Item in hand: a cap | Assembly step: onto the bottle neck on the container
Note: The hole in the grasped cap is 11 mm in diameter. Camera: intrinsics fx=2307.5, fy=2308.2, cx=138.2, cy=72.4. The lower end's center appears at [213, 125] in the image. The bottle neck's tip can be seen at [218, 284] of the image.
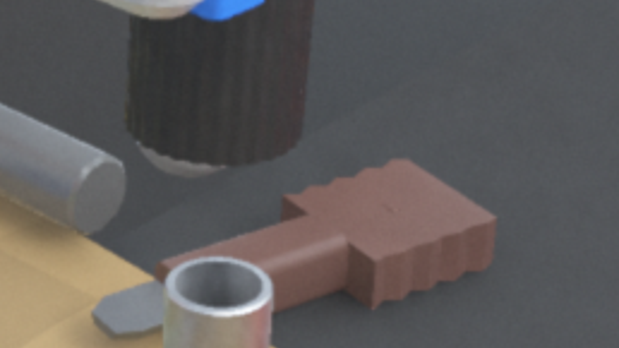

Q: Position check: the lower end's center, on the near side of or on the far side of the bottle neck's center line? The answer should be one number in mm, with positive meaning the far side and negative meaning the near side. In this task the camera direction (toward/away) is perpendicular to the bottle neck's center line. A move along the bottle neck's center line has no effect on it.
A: 2

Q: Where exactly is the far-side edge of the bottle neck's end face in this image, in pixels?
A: [219, 256]

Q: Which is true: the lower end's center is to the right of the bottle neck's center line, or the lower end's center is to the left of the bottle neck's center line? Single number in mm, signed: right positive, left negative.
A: -1

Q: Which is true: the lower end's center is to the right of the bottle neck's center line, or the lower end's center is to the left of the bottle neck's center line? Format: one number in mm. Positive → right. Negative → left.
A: -1

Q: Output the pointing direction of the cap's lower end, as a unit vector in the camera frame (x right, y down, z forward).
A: [-0.05, 0.90, 0.43]

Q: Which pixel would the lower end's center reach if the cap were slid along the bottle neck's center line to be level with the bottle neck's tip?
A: [207, 272]

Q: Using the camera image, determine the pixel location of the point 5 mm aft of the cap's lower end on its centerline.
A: [217, 76]

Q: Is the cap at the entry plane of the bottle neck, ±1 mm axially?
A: No

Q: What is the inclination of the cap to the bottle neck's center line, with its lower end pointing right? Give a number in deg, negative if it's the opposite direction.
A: -2

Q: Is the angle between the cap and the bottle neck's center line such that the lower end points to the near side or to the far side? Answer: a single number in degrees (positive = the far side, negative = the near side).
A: -1

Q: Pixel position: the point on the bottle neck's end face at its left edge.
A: [164, 281]
